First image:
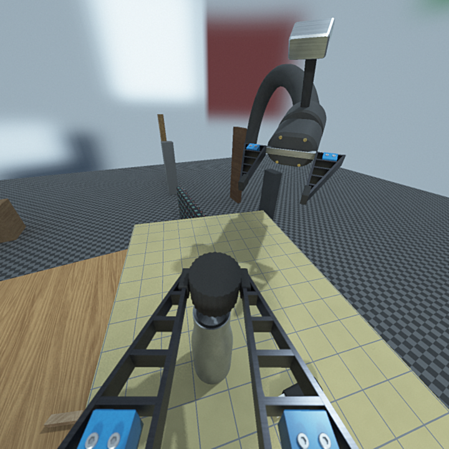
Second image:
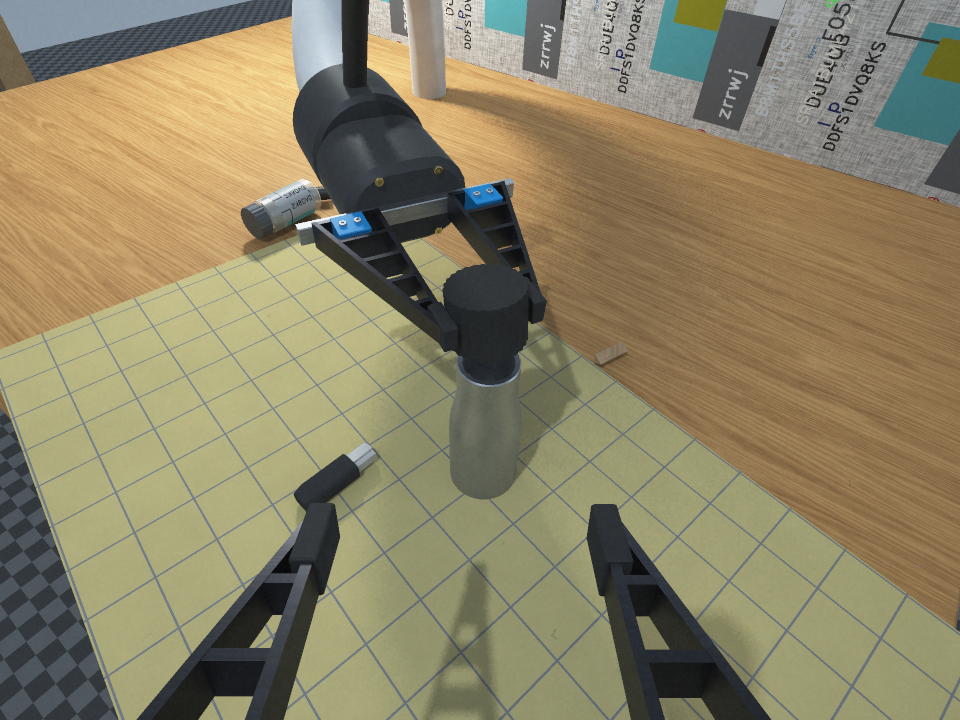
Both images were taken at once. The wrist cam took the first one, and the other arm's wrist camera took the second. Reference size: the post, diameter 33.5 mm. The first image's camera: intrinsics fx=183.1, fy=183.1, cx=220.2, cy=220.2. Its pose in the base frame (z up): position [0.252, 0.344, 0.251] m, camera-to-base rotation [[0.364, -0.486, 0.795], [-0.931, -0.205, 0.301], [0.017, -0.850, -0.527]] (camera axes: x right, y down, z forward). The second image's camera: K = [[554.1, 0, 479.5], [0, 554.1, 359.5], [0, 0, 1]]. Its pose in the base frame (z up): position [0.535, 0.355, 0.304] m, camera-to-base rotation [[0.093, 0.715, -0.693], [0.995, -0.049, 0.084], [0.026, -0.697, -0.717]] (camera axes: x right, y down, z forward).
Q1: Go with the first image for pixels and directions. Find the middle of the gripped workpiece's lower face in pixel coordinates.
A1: (214, 293)

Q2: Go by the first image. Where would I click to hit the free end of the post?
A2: (211, 309)

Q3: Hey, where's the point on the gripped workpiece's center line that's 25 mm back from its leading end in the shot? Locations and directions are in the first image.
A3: (215, 275)

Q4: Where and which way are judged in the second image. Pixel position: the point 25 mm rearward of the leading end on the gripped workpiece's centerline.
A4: (485, 293)

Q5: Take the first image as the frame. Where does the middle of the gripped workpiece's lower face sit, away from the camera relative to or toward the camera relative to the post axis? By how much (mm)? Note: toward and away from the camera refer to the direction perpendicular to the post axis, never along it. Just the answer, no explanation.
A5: away, 1.7 mm

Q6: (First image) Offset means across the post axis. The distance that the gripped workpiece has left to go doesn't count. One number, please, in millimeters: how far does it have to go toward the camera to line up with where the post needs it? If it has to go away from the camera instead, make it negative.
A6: +1.7 mm

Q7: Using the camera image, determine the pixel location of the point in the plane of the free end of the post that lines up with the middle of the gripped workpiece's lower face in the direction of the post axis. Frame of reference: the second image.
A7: (486, 365)

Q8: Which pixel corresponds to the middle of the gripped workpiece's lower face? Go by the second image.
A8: (488, 336)

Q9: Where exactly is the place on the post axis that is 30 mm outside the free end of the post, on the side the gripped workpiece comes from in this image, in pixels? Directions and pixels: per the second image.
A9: (491, 317)

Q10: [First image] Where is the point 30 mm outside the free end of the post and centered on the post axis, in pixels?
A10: (211, 287)

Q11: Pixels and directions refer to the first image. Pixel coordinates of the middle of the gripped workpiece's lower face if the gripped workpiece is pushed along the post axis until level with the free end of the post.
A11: (214, 307)

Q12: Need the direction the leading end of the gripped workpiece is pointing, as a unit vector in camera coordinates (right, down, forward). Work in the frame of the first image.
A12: [-0.04, 0.78, 0.62]

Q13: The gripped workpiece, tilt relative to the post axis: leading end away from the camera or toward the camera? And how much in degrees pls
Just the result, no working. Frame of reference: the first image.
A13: away, 7°

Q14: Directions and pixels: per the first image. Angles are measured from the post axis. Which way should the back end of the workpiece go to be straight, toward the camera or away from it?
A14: Away from the camera, by 7°.

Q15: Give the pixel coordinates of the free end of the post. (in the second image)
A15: (488, 361)
